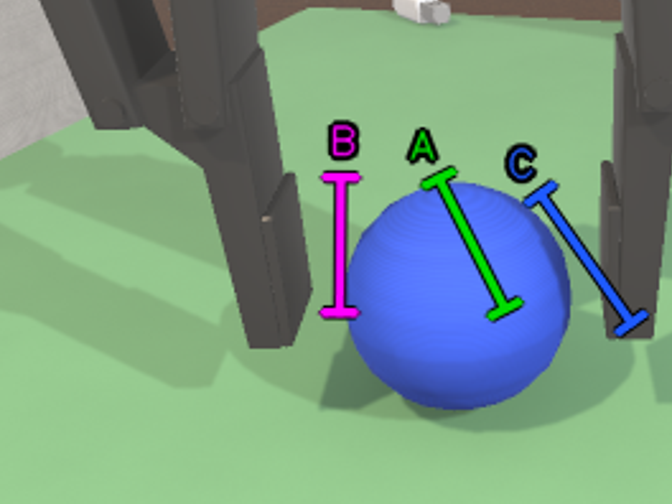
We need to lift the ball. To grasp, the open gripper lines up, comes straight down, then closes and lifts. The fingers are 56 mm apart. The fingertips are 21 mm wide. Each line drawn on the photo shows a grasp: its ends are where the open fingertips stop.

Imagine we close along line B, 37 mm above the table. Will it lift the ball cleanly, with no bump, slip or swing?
No
